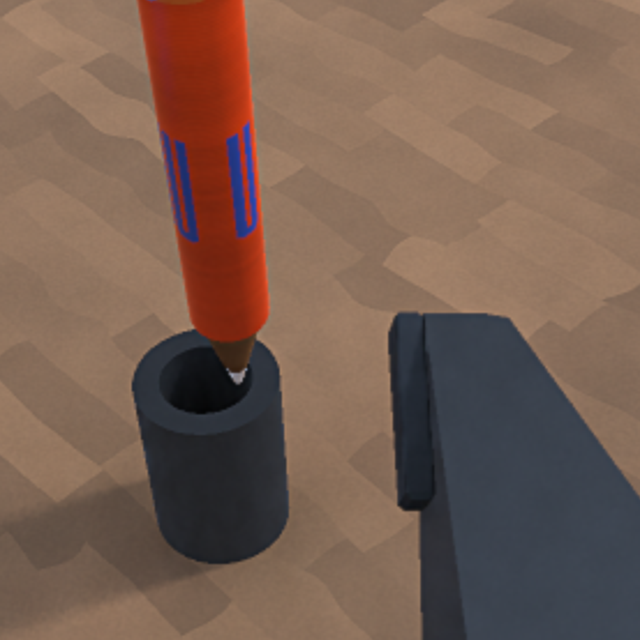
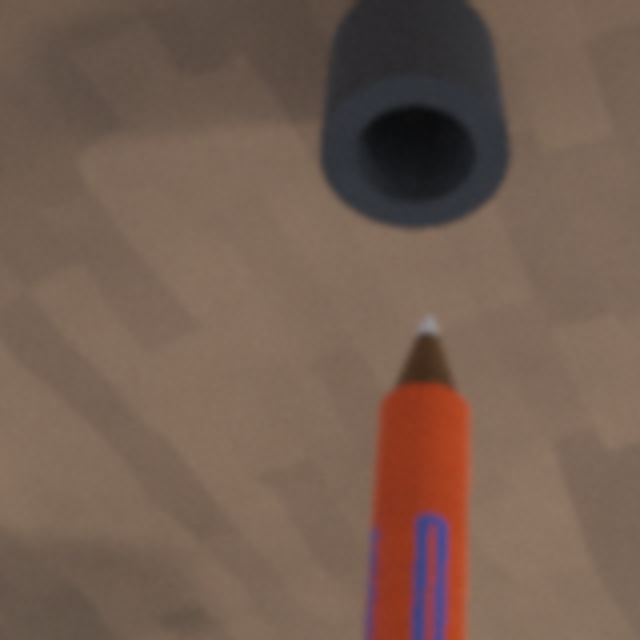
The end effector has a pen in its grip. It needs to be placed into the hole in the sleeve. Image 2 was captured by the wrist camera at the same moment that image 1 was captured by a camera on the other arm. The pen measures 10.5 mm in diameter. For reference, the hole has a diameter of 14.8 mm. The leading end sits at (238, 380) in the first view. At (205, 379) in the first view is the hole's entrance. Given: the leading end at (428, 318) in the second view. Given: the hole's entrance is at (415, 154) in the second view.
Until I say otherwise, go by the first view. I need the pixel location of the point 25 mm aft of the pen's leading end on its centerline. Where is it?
(223, 263)

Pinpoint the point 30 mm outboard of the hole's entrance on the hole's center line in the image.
(186, 230)

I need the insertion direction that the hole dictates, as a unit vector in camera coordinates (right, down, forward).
[0.10, 0.69, 0.71]

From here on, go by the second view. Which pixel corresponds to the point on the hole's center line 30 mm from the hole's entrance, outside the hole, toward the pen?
(417, 287)

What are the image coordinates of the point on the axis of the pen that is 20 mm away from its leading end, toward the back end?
(423, 439)

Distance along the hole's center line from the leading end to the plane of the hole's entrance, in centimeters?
1.5 cm

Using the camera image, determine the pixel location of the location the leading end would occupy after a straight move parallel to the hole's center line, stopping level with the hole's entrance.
(426, 255)

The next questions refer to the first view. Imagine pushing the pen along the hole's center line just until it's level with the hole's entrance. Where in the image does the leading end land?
(245, 448)

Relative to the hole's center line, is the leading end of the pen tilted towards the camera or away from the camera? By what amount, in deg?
8° away

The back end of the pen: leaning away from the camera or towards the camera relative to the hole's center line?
Towards

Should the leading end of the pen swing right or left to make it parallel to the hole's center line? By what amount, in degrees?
1° left

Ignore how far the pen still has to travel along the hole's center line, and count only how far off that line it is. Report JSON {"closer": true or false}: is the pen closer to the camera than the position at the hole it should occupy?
{"closer": true}

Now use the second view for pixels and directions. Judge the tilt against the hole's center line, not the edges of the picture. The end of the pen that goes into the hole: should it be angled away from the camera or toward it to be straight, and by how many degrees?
Away from the camera, 8°

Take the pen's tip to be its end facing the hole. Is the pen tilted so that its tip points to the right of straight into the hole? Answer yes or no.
yes

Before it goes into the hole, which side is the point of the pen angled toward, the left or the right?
It's angled toward the right.

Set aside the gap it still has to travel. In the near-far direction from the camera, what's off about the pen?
It's too far from the camera.

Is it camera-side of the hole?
No.
